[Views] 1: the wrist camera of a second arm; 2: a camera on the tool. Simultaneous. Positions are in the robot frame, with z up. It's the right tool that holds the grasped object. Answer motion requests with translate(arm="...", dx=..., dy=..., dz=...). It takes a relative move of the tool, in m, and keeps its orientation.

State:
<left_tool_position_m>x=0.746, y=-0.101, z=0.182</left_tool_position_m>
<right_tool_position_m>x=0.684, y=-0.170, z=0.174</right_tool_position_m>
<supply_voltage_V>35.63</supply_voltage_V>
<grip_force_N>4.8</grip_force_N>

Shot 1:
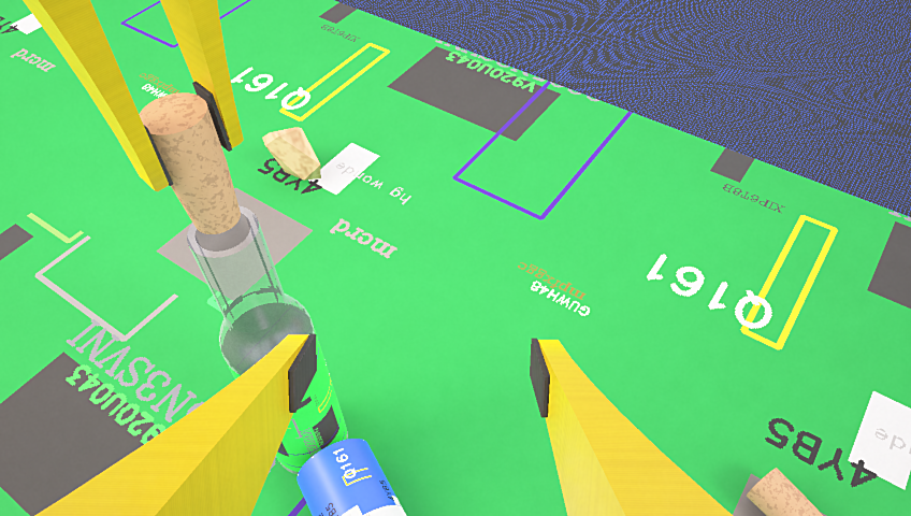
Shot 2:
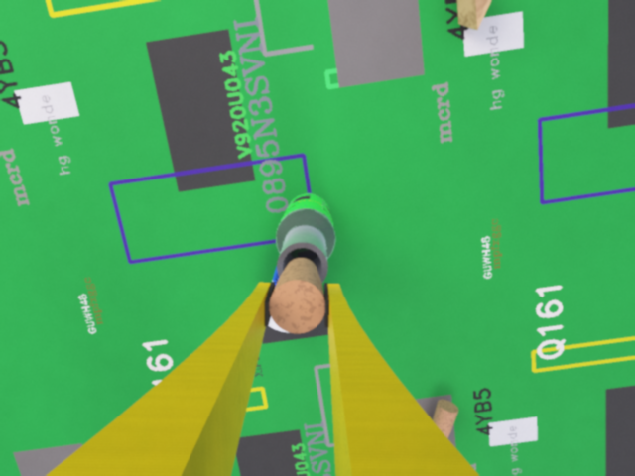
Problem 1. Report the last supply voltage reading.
35.63 V

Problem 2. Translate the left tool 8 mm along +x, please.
translate(arm="left", dx=0.008, dy=0.000, dz=0.000)

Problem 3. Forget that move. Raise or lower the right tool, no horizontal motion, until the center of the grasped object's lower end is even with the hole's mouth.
translate(arm="right", dx=0.000, dy=0.000, dz=-0.007)
